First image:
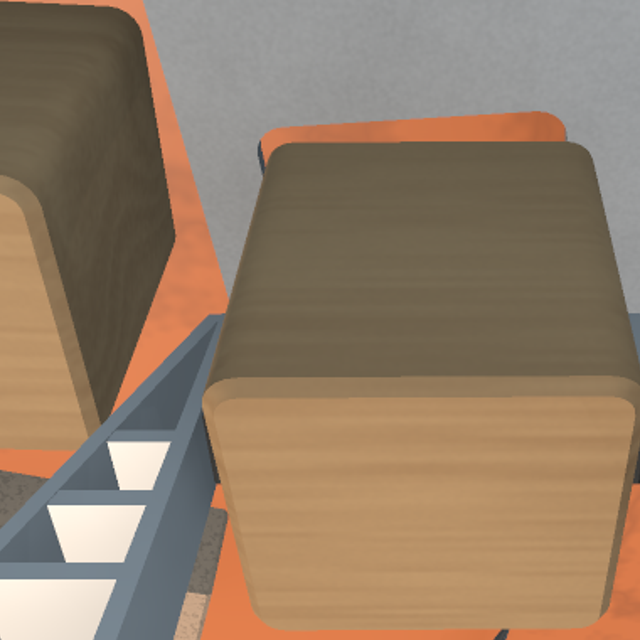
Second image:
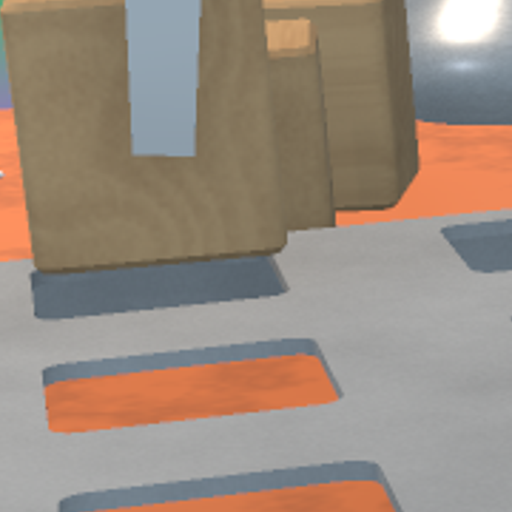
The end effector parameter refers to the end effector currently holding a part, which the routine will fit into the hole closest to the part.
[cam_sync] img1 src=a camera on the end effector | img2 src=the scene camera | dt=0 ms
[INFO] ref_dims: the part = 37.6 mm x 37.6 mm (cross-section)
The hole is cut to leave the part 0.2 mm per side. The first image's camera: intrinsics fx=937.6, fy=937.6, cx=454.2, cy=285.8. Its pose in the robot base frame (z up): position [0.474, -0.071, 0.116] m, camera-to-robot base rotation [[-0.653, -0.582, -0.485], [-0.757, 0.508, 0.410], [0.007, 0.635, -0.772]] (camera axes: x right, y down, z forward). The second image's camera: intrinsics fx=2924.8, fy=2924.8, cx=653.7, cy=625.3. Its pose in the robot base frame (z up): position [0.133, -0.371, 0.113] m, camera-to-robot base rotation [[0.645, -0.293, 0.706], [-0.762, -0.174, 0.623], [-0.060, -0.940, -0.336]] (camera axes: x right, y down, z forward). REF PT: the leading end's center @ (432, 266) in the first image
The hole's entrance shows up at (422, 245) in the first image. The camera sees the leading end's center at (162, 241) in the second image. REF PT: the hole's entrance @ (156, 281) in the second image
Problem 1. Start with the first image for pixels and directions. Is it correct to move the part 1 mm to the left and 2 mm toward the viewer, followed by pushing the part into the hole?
Not yet. That move goes the wrong way. Roll the part 4° anticlockwise, as seen from its rear end. Shift the part 1 mm to the left and 2 mm away from the viewer. Then guide it straight in.
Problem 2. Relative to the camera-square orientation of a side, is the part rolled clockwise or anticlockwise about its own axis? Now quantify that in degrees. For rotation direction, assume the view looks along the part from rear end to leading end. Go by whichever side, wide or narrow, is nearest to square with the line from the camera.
anticlockwise, 2°
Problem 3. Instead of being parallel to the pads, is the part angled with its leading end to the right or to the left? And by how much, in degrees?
0°
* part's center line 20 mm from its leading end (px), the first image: (430, 378)
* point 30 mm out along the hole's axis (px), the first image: (417, 412)
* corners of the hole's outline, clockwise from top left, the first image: (251, 129), (567, 109), (564, 342), (304, 356)
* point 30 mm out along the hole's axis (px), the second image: (133, 88)
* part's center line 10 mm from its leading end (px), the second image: (154, 177)
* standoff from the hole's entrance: 6 mm
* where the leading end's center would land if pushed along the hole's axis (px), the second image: (167, 282)
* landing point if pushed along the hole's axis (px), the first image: (433, 235)
